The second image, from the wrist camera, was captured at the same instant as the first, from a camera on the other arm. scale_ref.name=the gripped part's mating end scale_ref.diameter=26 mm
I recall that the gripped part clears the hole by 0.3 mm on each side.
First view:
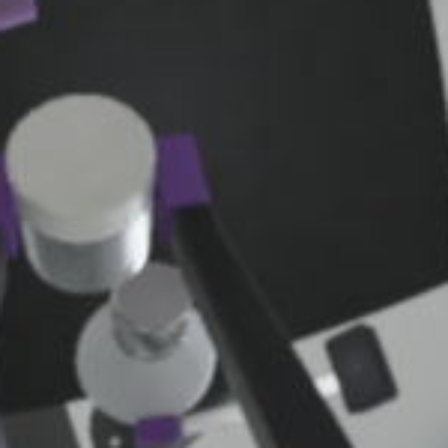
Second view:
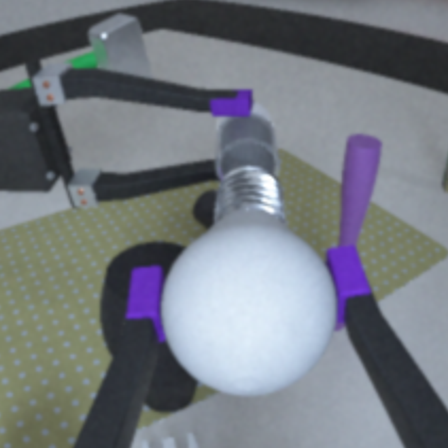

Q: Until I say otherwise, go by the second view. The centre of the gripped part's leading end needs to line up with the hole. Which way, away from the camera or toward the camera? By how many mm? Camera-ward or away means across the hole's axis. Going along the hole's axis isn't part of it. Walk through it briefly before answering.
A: The second view: leading end at [250, 191], hole at [248, 166]
The first view: leading end at [152, 295], hole at [87, 238]
Let g be the gap along the axis, d the offset away from the second view's camera, and s the offset to the right in the second view
s ≈ 0.1 mm
In the second view it looks 9.7 mm out along the axis: 0.57 g + 0.82 d = 9.7
In the first view it looks 18.6 mm across the axis (right is positive): -1.0 d - 0.01 s = 18.6
Solving: g = 43.8 mm, d = -18.6 mm
=> 18.6 mm away

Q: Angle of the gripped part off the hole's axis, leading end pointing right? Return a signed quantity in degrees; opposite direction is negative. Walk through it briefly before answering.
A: Leading end at [250, 191]
50 mm back along its center line: [249, 289]
If it were straight, that would be at [257, 288]
The difference has a component of 8.0 px left
At about 3.21 px/mm, that's 8.0 / 3.21 = 2.5 mm
Its back end leans asin(2.5 / 50) = 3° that way, so its leading end points right
=> 3

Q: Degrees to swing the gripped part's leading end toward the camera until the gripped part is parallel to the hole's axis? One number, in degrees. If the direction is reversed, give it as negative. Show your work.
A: If it were straight, the gripped part would be seen about 37° from end-on
It's seen about 38° from end-on
Its back end leans 38 - 37 = 1° away from the camera, so its leading end points toward the camera
=> -1

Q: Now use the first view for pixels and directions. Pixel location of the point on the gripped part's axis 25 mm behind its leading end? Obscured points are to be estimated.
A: [149, 325]

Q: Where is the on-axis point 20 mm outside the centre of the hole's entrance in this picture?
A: [90, 270]

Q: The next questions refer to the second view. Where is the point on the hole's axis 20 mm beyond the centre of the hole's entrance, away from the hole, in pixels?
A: [250, 191]

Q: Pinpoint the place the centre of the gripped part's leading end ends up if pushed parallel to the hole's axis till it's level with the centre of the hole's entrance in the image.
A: [245, 133]

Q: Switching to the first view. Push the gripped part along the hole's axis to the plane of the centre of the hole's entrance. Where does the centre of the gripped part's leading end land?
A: [159, 229]

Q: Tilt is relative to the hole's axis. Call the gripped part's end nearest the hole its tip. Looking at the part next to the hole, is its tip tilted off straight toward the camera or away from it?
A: Its tip is tilted off away from the camera.

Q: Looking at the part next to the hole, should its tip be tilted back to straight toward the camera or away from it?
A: Its tip should be tilted back toward the camera.
